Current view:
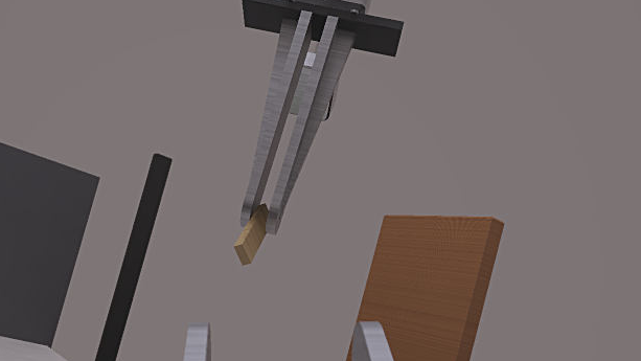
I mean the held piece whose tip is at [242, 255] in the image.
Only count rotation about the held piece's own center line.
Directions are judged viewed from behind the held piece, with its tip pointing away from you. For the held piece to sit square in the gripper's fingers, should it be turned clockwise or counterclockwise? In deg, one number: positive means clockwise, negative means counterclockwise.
-32

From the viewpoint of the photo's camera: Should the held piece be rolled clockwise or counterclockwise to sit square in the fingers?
clockwise

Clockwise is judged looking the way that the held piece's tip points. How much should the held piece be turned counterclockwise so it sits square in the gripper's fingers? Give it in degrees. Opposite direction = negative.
32
